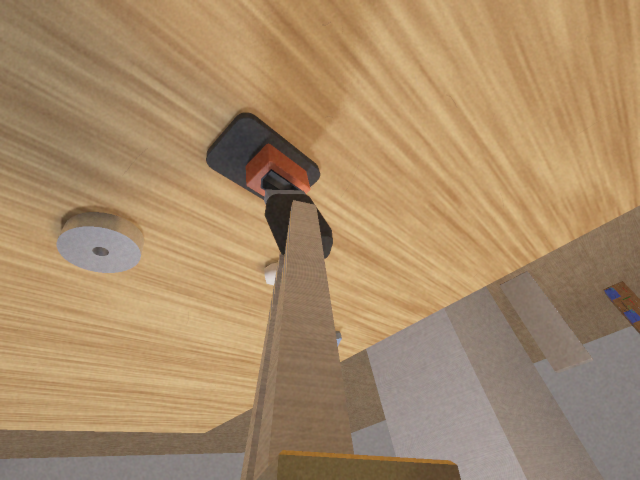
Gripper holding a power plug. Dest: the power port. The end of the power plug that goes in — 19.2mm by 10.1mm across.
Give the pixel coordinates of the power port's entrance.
[279, 187]
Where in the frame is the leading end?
[283, 198]
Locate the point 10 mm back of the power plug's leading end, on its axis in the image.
[289, 209]
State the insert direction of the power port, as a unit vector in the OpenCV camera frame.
[-0.17, -0.74, 0.66]
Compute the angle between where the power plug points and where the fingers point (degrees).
22 degrees
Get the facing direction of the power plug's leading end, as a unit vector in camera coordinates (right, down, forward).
[-0.35, -0.59, 0.73]
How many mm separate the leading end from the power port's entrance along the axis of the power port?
9.3 mm
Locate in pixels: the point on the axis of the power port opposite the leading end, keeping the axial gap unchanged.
[281, 199]
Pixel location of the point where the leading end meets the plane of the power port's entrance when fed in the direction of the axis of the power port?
[281, 186]
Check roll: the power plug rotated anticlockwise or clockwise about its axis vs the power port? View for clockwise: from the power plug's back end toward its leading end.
Anticlockwise
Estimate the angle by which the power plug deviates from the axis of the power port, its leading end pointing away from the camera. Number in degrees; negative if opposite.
9
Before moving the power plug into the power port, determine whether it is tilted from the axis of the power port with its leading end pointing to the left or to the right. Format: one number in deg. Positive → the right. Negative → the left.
-11
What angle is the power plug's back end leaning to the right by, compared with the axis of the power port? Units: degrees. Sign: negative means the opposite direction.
11
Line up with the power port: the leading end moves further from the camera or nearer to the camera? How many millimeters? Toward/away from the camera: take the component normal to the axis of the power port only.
Further, 0.3 mm
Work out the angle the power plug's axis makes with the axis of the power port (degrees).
14 degrees
